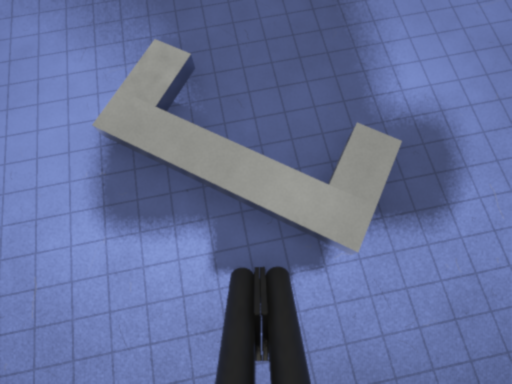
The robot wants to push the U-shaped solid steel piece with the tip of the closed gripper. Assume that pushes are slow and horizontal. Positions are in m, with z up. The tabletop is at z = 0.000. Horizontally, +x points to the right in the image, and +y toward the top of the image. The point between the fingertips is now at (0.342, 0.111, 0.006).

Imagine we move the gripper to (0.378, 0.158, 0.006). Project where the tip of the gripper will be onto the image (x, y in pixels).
(341, 176)

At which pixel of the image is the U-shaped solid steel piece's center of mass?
(237, 151)

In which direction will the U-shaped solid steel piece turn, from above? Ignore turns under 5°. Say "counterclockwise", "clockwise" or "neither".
counterclockwise
